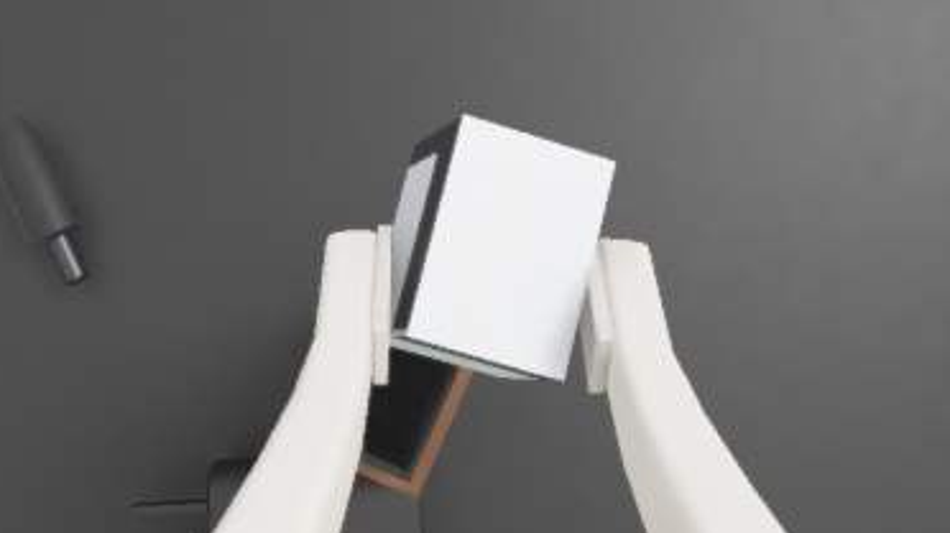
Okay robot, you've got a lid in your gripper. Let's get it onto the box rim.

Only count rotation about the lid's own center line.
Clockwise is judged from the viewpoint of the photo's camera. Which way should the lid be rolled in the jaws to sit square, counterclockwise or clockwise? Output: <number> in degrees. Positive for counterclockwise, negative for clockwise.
13.2
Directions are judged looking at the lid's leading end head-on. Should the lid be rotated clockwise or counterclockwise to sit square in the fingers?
Clockwise
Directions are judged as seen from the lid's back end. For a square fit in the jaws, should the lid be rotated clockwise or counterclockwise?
Counterclockwise
